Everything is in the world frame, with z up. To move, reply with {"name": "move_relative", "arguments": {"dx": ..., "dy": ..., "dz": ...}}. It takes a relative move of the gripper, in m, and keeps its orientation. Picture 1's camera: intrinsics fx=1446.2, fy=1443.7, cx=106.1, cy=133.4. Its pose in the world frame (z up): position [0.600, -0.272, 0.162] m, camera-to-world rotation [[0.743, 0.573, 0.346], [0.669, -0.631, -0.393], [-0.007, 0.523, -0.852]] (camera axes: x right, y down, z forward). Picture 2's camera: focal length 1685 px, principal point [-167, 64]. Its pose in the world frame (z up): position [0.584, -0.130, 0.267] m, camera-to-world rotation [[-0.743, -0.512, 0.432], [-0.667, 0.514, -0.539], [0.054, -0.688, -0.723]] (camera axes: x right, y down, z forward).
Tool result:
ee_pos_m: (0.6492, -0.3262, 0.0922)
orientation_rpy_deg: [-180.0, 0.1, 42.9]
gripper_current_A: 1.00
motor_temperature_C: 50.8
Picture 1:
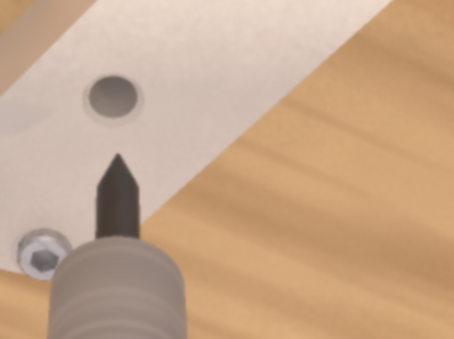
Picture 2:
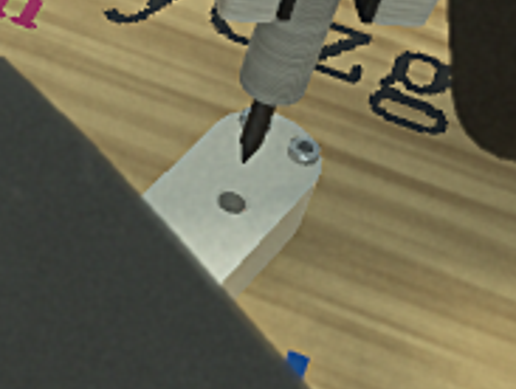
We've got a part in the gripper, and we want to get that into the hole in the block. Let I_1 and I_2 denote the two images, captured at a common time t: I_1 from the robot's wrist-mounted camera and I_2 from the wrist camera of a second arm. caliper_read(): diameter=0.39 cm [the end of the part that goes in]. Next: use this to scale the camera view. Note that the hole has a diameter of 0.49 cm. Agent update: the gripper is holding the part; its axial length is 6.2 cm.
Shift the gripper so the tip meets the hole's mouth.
{"name": "move_relative", "arguments": {"dx": -0.0003, "dy": -0.0004, "dz": -0.0104}}

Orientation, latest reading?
[-180.0, 0.1, 42.9]
